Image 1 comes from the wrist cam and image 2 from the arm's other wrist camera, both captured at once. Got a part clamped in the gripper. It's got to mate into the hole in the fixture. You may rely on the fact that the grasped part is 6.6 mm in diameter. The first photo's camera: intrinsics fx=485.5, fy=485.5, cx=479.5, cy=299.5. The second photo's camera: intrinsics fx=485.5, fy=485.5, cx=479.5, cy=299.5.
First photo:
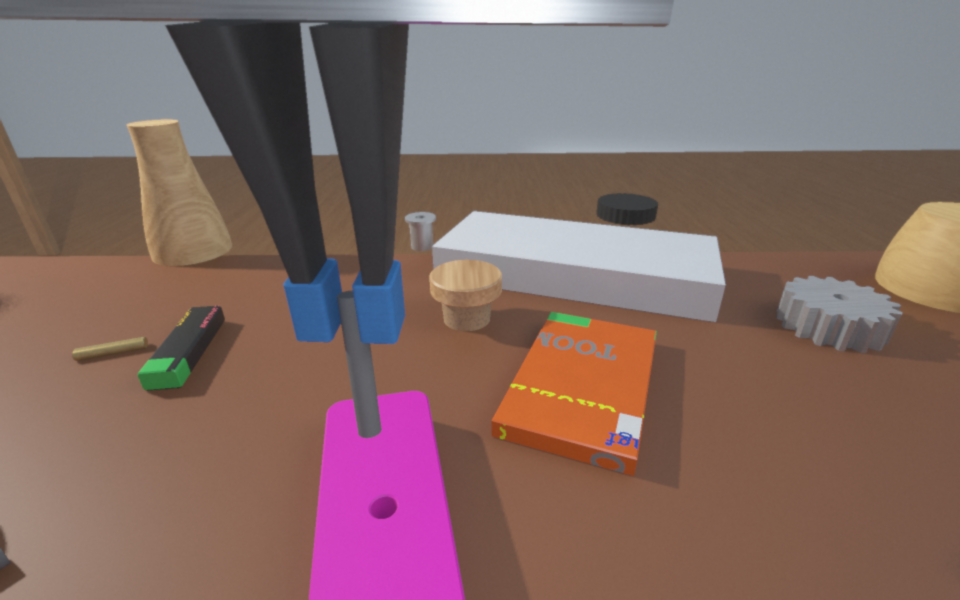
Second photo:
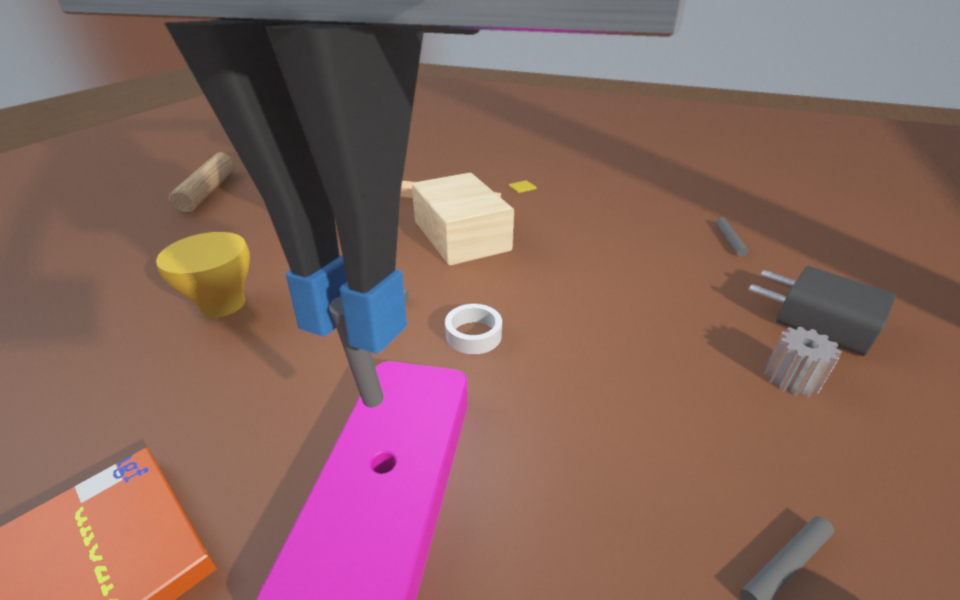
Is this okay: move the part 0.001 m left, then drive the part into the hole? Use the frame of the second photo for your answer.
No. Swing the part's upper end 4.0° right and 8.0° farther from the camera, pivoting on its lower end. Then make that move, and slide it straight in.
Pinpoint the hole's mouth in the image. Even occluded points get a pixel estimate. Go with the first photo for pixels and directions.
(383, 506)
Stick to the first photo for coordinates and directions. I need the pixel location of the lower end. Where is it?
(370, 431)
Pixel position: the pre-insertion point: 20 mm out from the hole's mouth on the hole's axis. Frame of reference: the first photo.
(376, 460)
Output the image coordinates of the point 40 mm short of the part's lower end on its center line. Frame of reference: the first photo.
(350, 298)
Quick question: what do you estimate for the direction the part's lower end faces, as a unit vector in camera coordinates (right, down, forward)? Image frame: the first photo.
[0.05, 0.94, 0.33]
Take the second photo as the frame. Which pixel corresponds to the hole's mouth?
(383, 462)
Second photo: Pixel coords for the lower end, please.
(373, 398)
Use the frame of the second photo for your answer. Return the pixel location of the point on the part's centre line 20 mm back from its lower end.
(360, 358)
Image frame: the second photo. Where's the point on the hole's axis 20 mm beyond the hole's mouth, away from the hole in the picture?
(375, 424)
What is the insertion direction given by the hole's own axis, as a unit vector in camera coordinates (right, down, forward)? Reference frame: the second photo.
[0.00, 0.81, 0.59]
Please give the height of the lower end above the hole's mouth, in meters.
0.032 m
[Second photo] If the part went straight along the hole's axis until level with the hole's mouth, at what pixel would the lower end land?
(385, 461)
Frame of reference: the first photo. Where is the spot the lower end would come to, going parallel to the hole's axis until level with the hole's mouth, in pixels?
(381, 507)
